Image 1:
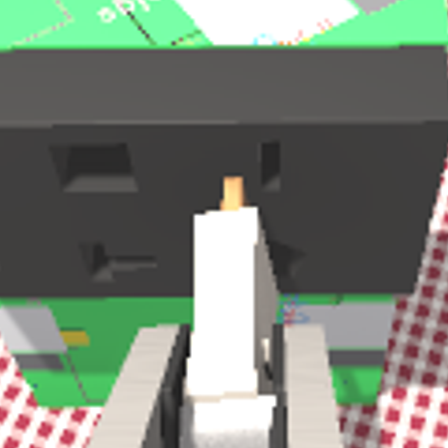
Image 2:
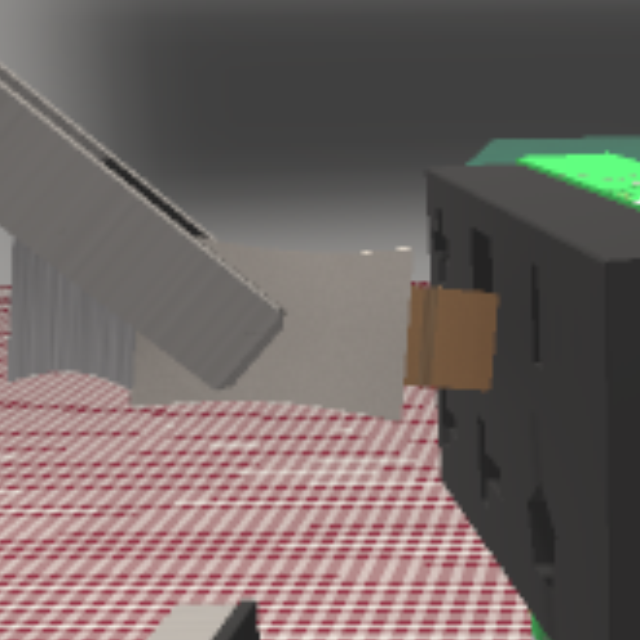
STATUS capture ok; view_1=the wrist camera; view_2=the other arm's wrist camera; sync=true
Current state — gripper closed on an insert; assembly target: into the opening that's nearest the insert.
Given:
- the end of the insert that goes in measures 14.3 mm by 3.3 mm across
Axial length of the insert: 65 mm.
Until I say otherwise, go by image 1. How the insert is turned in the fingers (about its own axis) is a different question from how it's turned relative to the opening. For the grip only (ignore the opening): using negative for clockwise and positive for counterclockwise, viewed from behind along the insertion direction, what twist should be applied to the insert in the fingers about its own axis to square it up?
-9°

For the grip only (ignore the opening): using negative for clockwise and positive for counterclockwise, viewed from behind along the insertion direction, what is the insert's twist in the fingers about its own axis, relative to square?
9°

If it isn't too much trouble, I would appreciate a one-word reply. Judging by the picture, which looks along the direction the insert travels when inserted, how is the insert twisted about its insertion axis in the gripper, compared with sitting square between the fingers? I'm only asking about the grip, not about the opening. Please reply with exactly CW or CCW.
CCW

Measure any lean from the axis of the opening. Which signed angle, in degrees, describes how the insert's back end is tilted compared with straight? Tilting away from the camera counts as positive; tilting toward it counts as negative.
-9°

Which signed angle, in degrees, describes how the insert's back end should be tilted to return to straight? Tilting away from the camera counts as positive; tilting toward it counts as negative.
+9°

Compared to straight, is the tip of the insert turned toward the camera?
No

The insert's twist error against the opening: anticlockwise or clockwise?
The twist error is anticlockwise.

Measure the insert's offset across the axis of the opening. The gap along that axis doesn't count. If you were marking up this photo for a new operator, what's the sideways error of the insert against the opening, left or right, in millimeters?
Left, 5.8 mm

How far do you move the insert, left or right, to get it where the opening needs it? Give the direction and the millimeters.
5.8 mm right

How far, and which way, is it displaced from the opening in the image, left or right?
5.8 mm left

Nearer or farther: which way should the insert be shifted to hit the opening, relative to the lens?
Nearer

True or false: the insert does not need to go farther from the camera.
True
